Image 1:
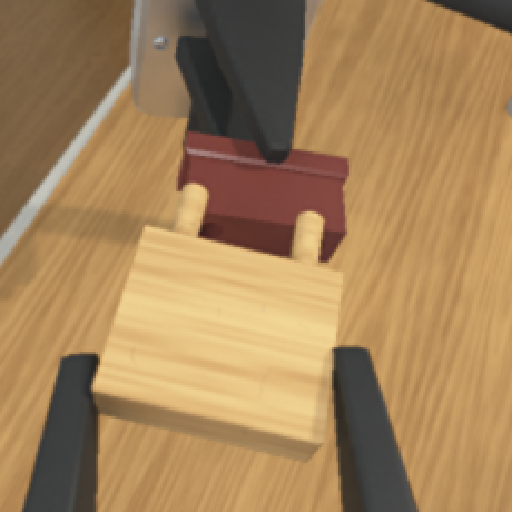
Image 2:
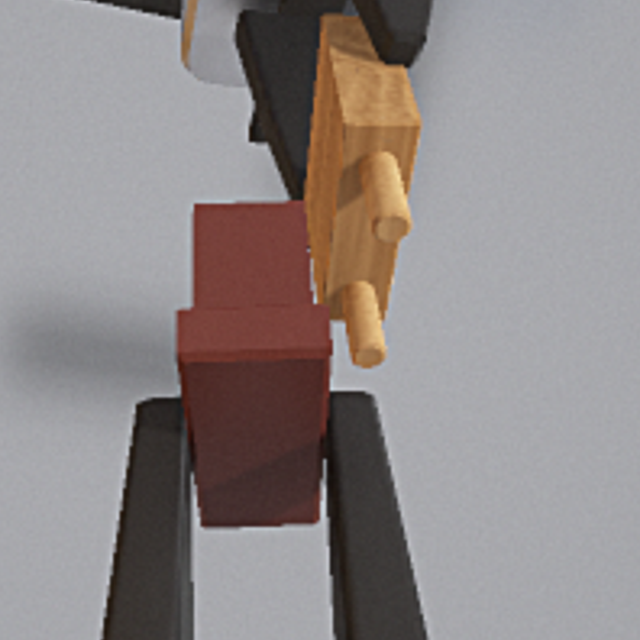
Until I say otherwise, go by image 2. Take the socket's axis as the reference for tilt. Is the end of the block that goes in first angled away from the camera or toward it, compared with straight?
toward
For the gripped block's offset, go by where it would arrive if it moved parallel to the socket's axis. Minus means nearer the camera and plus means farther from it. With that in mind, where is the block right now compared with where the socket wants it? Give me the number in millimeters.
+8.3 mm
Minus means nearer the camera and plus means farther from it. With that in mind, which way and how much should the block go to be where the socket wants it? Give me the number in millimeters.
-8.3 mm
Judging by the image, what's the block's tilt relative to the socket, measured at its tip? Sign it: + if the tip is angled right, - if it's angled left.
1.6°
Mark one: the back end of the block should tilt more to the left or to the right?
right
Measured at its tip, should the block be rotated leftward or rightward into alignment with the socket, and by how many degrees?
Leftward, 1.6°
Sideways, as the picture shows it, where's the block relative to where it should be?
Too far right
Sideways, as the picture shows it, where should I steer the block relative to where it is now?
Further left
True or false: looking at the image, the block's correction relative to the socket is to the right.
False
